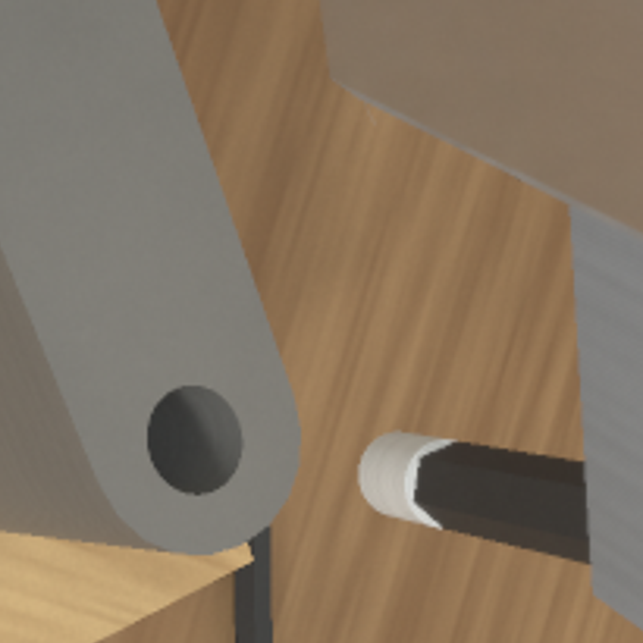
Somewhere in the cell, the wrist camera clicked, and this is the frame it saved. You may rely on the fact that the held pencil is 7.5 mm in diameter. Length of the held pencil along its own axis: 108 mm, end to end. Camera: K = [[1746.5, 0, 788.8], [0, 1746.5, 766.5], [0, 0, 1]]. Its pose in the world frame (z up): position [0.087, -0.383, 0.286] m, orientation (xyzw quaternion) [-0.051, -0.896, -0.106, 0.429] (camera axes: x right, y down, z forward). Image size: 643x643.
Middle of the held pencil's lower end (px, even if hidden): (392, 473)
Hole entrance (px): (195, 440)
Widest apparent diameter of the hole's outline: 110 px
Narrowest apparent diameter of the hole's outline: 95 px
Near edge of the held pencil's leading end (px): (364, 471)
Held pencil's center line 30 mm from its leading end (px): (570, 509)
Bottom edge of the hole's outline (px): (195, 494)
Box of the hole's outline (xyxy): [146, 385, 242, 494]
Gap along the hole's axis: 39 mm
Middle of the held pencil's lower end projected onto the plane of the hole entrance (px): (151, 457)
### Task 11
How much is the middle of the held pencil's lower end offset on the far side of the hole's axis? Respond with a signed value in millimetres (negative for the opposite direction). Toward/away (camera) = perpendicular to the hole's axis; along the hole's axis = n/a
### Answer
-5
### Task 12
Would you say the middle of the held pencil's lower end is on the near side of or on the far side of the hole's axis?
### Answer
Near side
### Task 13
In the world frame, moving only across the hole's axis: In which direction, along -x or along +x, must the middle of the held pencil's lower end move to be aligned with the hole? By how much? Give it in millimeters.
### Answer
-x, 5 mm
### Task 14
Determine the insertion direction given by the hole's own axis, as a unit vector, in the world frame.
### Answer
[0.00, 0.00, -1.00]
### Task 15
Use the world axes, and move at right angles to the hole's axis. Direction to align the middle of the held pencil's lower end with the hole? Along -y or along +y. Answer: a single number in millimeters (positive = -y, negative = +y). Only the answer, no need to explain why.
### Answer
1
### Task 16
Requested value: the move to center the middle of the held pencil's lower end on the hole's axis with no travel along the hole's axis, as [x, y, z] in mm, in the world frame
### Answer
[-5.4, -1.5, 0.0]
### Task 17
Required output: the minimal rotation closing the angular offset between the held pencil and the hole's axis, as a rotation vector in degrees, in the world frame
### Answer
[2, -12, 0]
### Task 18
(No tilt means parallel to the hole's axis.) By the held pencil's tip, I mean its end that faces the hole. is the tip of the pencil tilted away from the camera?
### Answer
yes
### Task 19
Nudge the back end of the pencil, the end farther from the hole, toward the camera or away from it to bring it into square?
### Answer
Away from it
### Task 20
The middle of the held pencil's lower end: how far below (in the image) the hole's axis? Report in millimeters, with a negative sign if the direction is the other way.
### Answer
2
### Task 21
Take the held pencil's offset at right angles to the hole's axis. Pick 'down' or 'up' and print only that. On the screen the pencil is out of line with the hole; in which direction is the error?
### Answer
down
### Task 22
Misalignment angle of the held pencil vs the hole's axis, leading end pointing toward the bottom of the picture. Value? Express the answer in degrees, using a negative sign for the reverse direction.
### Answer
-3
